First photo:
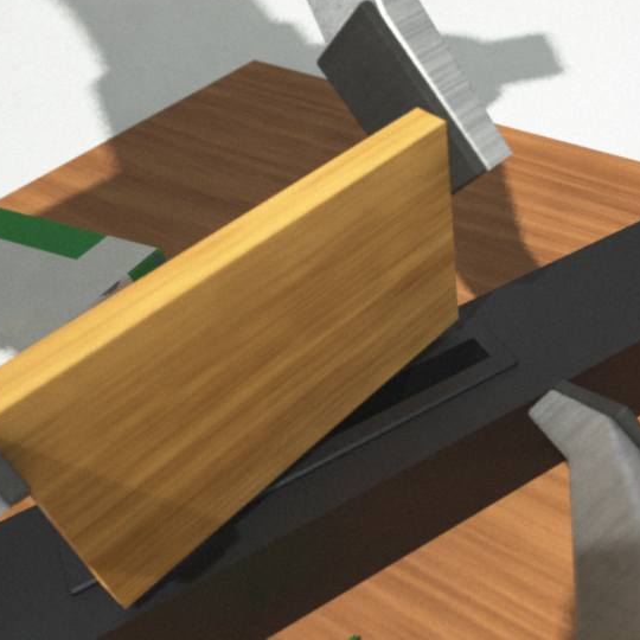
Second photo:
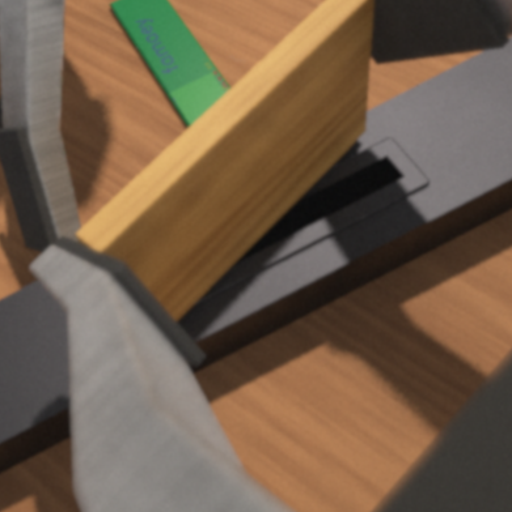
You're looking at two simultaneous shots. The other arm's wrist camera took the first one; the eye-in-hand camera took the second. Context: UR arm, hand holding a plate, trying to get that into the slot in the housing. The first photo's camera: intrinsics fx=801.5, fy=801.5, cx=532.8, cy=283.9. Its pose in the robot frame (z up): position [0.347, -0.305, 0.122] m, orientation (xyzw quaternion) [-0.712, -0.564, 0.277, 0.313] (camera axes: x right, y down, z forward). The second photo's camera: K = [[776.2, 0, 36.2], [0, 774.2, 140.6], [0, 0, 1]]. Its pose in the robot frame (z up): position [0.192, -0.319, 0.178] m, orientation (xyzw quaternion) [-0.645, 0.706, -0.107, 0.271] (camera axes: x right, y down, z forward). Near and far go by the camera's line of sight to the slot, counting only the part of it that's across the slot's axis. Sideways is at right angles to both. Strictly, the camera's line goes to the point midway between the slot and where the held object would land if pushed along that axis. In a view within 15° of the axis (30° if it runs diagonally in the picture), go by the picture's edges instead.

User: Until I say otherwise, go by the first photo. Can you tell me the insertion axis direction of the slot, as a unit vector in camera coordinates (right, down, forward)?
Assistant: [0.04, 0.76, 0.65]
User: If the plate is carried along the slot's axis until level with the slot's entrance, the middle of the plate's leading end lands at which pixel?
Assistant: x=308, y=441
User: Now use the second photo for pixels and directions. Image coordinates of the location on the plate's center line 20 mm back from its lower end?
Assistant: x=242, y=178
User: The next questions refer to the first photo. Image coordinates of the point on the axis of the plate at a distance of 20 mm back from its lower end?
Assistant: x=280, y=351
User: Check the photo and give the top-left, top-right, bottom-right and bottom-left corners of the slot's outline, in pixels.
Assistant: x=81, y=530, x=473, y=337, x=491, y=356, x=89, y=560
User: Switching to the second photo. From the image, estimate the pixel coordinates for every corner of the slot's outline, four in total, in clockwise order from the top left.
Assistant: x=105, y=300, x=387, y=155, x=405, y=176, x=118, y=324
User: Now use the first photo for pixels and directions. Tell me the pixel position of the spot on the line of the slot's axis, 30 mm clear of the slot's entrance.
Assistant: x=254, y=296
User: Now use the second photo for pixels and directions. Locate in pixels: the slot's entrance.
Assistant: x=254, y=238
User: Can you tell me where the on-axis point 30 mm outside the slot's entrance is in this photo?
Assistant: x=252, y=172
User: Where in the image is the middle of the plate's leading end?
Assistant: x=250, y=229
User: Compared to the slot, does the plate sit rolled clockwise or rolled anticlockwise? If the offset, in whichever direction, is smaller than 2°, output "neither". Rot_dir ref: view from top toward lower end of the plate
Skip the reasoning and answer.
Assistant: anticlockwise
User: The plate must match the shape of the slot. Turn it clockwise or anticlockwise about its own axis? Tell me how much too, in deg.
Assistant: 18° clockwise
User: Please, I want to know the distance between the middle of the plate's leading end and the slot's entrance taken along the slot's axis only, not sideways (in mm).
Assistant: 2.1
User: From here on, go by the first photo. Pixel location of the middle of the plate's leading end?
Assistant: x=305, y=433
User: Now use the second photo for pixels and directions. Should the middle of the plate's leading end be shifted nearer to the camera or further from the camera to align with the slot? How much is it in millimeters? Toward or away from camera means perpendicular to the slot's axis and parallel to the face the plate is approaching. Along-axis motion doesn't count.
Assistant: 1.3 mm nearer
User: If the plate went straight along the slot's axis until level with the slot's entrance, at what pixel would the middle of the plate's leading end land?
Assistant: x=250, y=233
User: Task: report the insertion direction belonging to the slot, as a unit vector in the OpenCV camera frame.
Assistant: [0.24, 0.50, 0.83]
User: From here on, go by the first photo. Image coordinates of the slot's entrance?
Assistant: x=304, y=435
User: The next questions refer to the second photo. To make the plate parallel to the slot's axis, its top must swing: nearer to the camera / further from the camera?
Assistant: nearer
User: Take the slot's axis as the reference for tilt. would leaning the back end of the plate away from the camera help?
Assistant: no
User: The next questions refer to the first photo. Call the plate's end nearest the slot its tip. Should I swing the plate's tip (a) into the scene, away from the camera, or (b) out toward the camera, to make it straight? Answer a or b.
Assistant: b
